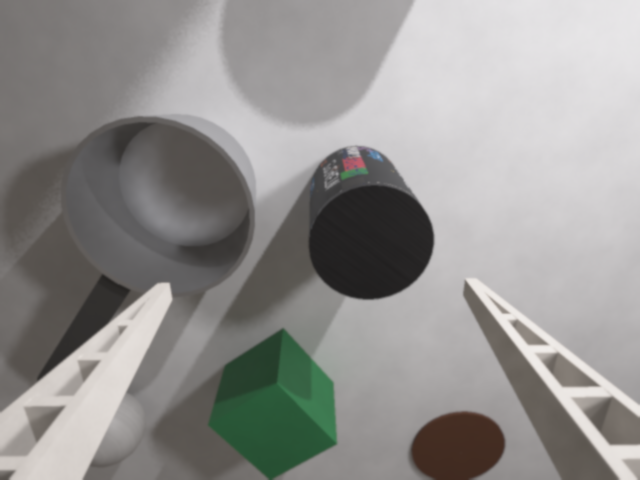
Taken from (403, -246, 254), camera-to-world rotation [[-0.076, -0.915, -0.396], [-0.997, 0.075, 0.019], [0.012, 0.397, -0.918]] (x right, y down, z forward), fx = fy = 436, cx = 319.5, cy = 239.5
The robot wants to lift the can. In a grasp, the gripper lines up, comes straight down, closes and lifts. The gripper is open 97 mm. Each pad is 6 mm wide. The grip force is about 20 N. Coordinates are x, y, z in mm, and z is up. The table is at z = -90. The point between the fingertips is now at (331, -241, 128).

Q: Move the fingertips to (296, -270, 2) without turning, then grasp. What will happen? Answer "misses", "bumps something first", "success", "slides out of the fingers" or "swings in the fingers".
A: success

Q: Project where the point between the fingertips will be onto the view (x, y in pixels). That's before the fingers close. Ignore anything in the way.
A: (367, 233)

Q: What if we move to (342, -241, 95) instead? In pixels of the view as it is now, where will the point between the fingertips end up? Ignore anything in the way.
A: (314, 223)

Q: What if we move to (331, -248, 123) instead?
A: (337, 281)
